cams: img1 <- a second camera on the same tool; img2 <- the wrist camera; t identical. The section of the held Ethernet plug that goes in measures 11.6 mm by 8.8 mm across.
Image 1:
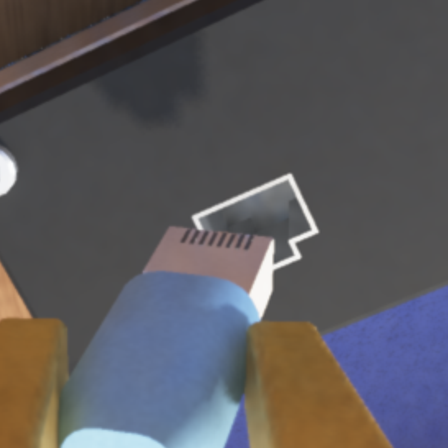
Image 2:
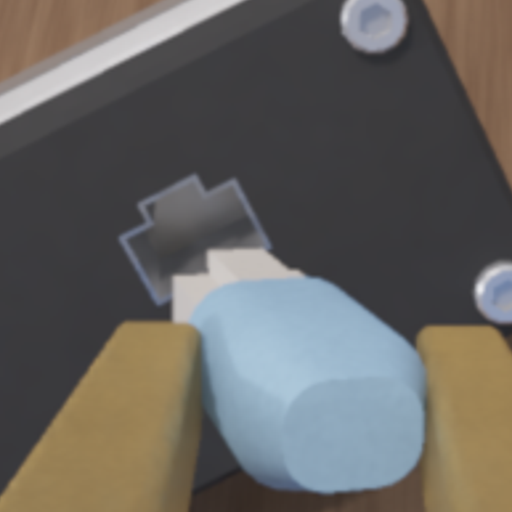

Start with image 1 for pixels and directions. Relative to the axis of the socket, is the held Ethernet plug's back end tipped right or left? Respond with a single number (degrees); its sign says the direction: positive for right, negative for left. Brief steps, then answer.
Tip at (221, 257)
30 mm back along its center line: (151, 402)
If it were straight, that would be at (203, 381)
The difference has a component of 50.0 px left
At about 11.14 px/mm, that's 50.0 / 11.14 = 4.5 mm
Its back end leans asin(4.5 / 30) = 9° that way, so its tip points right
So: -9

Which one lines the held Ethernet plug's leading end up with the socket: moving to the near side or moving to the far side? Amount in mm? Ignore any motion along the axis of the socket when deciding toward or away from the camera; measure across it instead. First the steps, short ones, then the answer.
Image 1: tip at (221, 257), socket at (255, 224)
Image 2: tip at (235, 307), socket at (195, 242)
Let g be the gap along the axis, d the offset away from image 1's camera, and s the offset to the right in image 1
s ≈ -3.5 mm
In image 1 it looks 4.0 mm out along the axis: 0.34 g + 0.94 d + 0.03 s = 4.0
In image 2 it looks 6.3 mm out along the axis: 0.26 g - 0.96 d - 0.12 s = 6.3
Solving: g = 16.6 mm, d = -1.6 mm
So: far side, 1.6 mm

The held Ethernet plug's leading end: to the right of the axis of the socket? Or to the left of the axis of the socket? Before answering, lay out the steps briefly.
Tip at (221, 257), socket at (255, 224)
Gap along the axis ≈ 16.4 mm
Pushed straight in, it lands at (228, 208)
Its miss has a component of 28.5 px left
Scale that way ≈ 8.15 px/mm
Offset = 28.5 / 8.15 = 3.5 mm
So: left

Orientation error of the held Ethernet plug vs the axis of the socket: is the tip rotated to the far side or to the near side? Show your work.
Tip at (221, 257)
30 mm back along its center line: (151, 402)
If it were straight, that would be at (203, 381)
The difference has a component of 29.5 px to the far side
At about 9.89 px/mm, that's 29.5 / 9.89 = 3.0 mm
Its back end leans asin(3.0 / 30) = 6° that way, so its tip points to the near side
So: near side

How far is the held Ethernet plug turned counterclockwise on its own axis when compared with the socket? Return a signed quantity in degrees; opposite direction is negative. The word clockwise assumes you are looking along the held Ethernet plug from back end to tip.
-27

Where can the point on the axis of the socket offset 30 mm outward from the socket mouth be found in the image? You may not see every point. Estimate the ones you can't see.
(246, 325)

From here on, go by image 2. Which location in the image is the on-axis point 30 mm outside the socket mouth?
(202, 336)

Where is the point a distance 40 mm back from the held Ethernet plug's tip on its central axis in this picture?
(350, 431)

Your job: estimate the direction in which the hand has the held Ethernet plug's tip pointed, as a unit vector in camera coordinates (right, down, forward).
[-0.29, -0.20, 0.93]

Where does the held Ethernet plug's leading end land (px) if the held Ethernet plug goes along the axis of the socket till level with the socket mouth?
(229, 259)

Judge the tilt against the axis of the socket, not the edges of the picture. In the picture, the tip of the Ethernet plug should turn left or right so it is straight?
right

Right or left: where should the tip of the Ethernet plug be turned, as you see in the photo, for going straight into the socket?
right
